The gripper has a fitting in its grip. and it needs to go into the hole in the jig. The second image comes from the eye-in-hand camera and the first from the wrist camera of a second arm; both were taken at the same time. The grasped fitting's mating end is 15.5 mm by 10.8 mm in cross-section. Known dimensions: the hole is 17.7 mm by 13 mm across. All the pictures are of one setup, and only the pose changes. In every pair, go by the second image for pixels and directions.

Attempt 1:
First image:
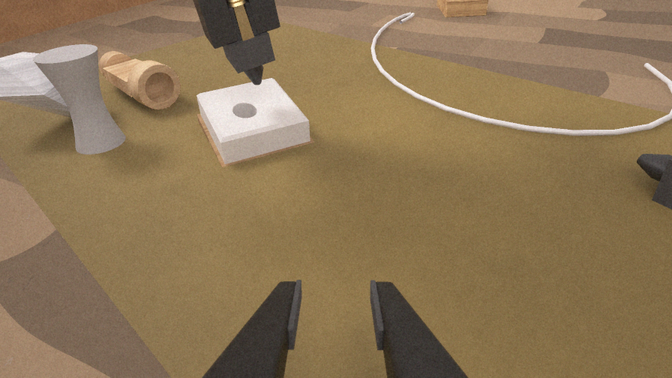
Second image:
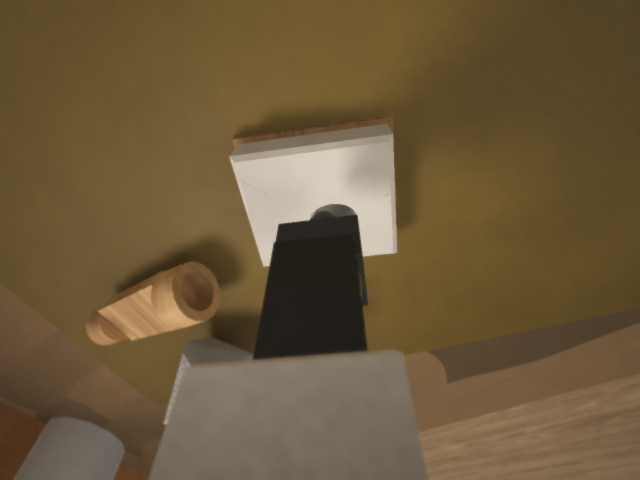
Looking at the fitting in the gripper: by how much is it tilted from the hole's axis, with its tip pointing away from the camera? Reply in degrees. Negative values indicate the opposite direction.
-8

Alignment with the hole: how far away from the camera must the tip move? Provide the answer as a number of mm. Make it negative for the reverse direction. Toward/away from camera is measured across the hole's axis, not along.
+9

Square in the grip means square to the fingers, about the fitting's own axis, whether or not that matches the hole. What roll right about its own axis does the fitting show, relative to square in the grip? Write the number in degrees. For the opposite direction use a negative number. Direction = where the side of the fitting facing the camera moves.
0
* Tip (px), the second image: (323, 216)

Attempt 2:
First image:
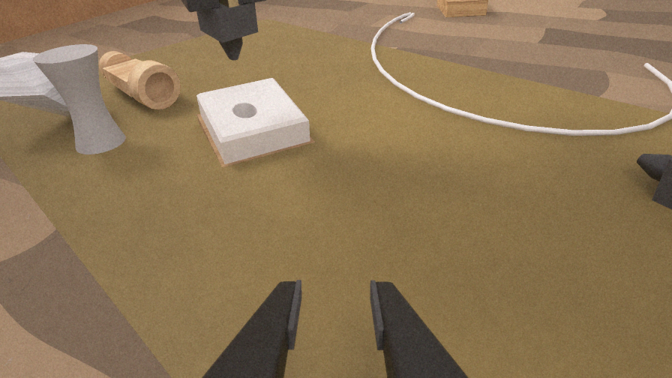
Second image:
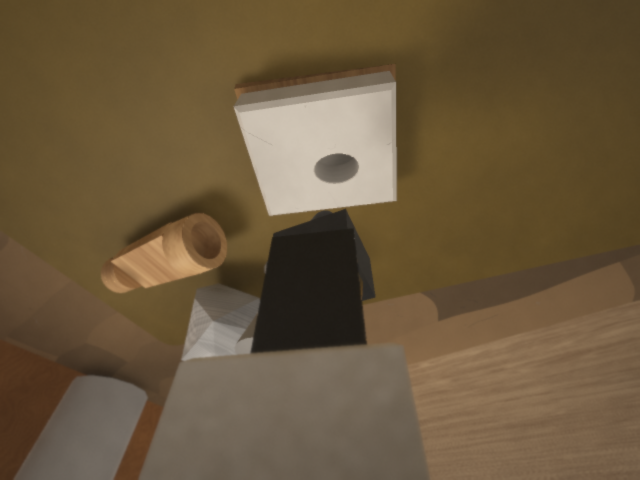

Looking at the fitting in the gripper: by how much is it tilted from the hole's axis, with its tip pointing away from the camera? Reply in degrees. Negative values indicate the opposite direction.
0

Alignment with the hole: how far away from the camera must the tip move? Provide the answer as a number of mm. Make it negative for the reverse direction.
-1

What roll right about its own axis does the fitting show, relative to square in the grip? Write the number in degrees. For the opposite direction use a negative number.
-15
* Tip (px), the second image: (323, 216)
